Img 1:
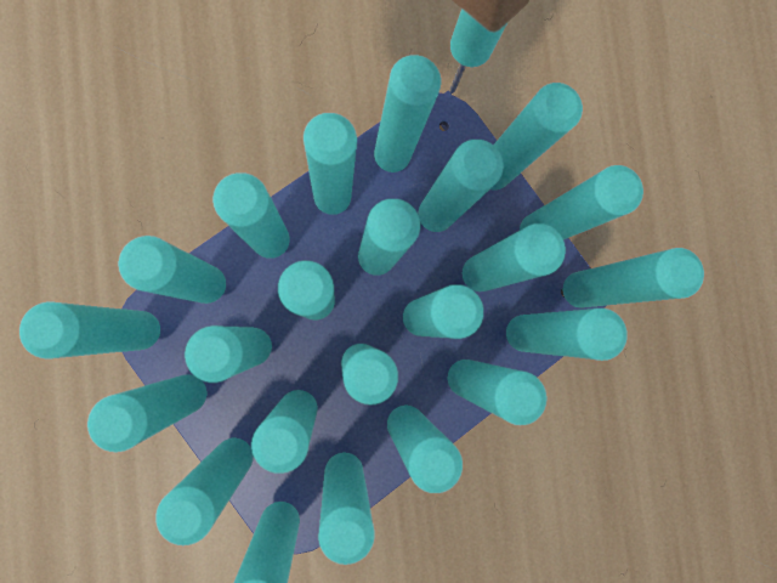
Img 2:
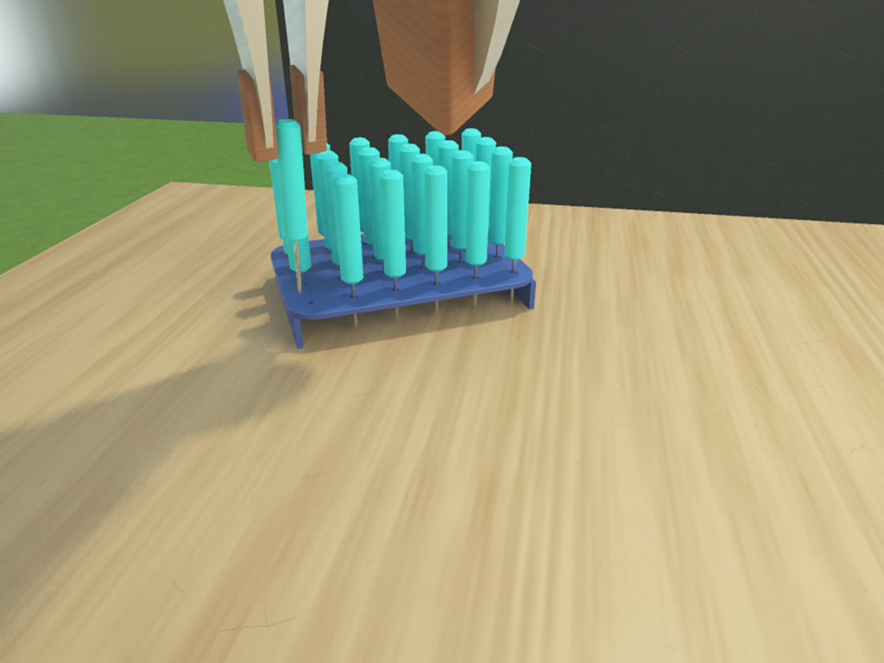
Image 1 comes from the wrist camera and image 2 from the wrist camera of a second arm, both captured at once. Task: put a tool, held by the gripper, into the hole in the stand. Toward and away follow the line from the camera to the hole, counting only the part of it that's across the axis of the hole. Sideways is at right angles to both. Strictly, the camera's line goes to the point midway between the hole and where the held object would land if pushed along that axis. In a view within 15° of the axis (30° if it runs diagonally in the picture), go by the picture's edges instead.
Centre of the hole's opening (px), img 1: (444, 126)
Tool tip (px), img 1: (450, 93)
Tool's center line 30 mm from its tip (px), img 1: (471, 44)
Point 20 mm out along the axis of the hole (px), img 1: (457, 100)
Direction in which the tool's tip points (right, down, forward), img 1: [-0.06, 0.05, 1.00]
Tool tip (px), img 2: (300, 293)
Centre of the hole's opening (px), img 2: (309, 302)
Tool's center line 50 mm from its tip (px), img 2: (292, 190)
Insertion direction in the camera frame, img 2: [0.00, 0.87, 0.50]
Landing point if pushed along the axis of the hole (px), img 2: (302, 309)
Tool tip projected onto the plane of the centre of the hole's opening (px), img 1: (445, 104)

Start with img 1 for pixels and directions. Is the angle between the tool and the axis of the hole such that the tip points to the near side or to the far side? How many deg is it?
Far side, 2 degrees

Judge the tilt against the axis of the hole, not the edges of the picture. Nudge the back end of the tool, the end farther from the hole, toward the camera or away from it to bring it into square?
Away from it

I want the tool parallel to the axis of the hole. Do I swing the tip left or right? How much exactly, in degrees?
Left, 1 degree

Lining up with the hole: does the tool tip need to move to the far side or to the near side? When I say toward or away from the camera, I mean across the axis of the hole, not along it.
Near side

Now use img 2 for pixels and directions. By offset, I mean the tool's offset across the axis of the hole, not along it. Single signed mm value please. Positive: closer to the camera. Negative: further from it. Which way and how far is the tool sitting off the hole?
5.9

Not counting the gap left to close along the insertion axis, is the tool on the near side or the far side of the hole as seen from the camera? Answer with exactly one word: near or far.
near

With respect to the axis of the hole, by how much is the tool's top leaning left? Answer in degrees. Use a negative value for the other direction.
-2

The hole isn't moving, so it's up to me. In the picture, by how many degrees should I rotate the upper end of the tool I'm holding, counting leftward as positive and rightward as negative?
2°
